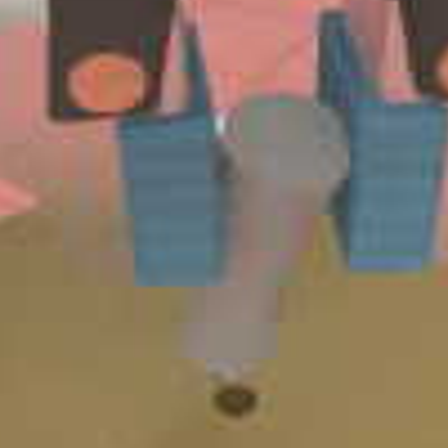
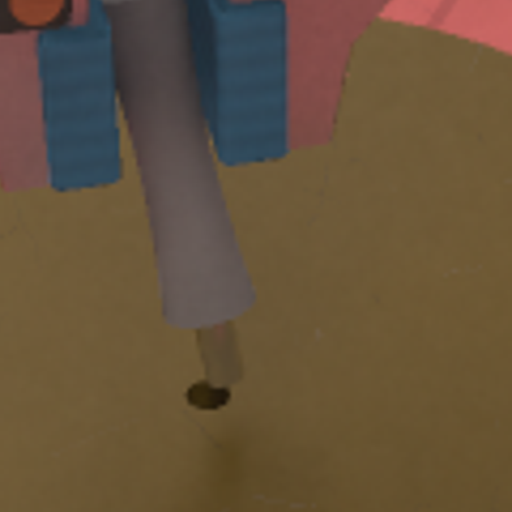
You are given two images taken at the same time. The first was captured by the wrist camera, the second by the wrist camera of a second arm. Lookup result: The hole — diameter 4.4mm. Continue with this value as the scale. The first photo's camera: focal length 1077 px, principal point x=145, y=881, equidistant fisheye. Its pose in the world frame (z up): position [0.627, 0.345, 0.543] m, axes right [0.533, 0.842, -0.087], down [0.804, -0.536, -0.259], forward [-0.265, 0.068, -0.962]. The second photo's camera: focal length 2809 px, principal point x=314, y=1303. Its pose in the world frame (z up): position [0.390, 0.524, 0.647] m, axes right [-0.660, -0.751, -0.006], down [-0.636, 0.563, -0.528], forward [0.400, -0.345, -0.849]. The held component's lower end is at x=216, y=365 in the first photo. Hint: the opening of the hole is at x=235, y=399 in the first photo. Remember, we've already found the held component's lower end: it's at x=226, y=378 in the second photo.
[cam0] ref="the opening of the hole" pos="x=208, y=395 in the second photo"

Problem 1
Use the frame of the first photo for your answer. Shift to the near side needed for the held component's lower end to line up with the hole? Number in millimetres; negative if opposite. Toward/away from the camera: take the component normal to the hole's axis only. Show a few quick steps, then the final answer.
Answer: The first photo: leading end at x=216, y=365, hole at x=235, y=399
The second photo: leading end at x=226, y=378, hole at x=208, y=395
Let g be the gap along the axis, d the offset away from the first photo's camera, and s the offset to the right in the first photo
s ≈ -1.7 mm
In the first photo it looks 3.5 mm out along the axis: 0.65 g + 0.76 d + 0.01 s = 3.5
In the second photo it looks 1.5 mm out along the axis: 0.76 g - 0.64 d - 0.06 s = 1.5
Solving: g = 3.3 mm, d = 1.8 mm
Answer: 1.8
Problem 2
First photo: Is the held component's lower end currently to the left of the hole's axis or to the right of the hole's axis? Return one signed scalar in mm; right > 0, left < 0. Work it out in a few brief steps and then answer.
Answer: Leading end at x=216, y=365, hole at x=235, y=399
Gap along the axis ≈ 3.3 mm
Pushed straight in, it lands at x=217, y=387
Its miss has a component of 16.9 px left
Scale that way ≈ 9.92 px/mm
Offset = 16.9 / 9.92 = 1.7 mm
Answer: -1.7
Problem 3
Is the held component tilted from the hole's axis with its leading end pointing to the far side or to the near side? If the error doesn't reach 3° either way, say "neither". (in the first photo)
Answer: far side
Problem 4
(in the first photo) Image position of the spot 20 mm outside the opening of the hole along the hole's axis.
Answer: x=230, y=255
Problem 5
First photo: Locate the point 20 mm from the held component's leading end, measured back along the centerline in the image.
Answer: x=248, y=264
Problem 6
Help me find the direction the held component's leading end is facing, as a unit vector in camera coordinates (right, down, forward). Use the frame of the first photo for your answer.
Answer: [-0.07, -0.03, 1.00]
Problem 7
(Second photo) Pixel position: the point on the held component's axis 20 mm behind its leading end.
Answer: x=179, y=178
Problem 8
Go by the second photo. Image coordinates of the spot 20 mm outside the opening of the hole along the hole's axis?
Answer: x=200, y=223
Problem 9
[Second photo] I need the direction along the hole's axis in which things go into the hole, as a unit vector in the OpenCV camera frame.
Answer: [0.01, 0.53, 0.85]
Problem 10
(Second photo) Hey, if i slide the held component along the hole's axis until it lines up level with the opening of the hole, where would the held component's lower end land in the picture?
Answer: x=227, y=405
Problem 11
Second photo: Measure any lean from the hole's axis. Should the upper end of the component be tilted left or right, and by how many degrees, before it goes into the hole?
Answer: Right, 11 degrees
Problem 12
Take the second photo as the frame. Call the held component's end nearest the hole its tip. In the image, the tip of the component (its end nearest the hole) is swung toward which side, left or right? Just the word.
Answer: right
